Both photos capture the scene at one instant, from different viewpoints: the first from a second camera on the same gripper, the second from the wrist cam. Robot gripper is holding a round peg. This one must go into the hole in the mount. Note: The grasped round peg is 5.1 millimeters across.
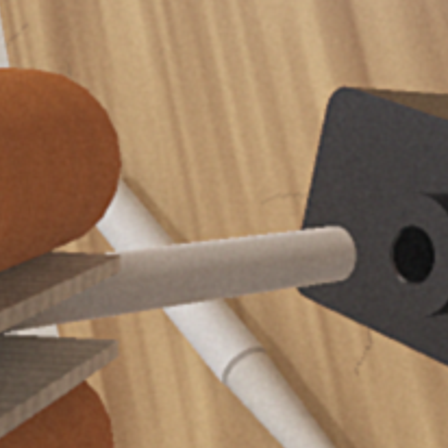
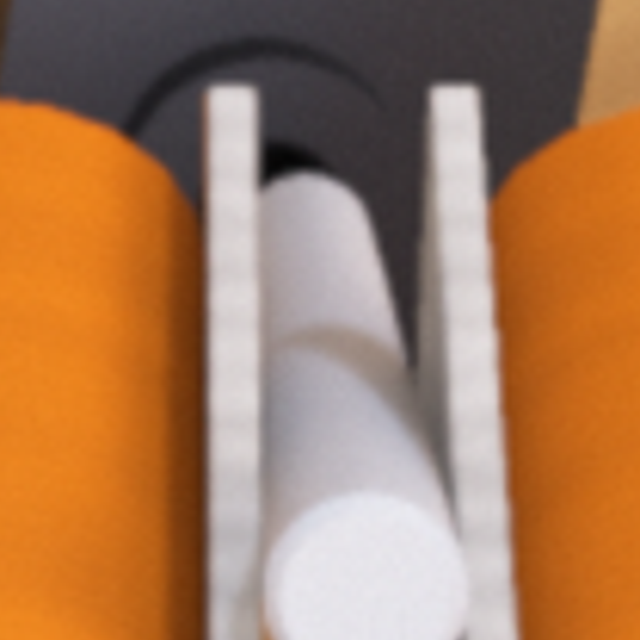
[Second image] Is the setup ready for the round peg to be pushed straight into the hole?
Not yet. Swing the round peg's tail end 3° to the right, pivoting on its tip. Shift the round peg 0.6 mm to the left and 0.6 mm toward the bottom of the picture. Then guide it straight in.
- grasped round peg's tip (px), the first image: (339, 253)
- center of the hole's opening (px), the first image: (412, 255)
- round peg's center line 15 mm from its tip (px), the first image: (213, 270)
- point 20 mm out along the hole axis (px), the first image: (263, 266)
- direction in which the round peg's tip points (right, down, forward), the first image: [0.62, -0.03, 0.78]
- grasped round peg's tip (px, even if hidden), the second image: (304, 239)
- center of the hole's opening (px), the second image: (270, 211)
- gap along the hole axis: 9.8 mm
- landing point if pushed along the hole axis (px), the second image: (285, 197)
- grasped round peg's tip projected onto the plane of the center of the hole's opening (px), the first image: (408, 248)
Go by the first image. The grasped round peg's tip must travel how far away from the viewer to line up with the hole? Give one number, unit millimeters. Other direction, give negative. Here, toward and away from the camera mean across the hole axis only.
-0.5
